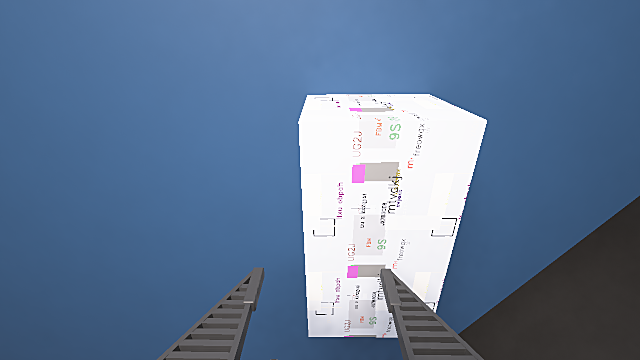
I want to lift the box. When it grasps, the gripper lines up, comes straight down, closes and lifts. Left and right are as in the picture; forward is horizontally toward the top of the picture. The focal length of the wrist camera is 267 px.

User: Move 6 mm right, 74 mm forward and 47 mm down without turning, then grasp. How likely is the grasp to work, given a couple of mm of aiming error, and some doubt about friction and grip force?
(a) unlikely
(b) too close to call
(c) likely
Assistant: a

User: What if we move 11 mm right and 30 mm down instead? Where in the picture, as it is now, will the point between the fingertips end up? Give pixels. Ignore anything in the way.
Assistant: [338, 240]

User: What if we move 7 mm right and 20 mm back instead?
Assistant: [332, 295]

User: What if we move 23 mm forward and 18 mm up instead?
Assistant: [322, 265]

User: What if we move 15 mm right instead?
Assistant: [347, 272]

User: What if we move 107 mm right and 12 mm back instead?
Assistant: [494, 288]

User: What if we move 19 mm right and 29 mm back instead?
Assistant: [351, 304]

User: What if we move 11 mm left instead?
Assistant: [303, 271]
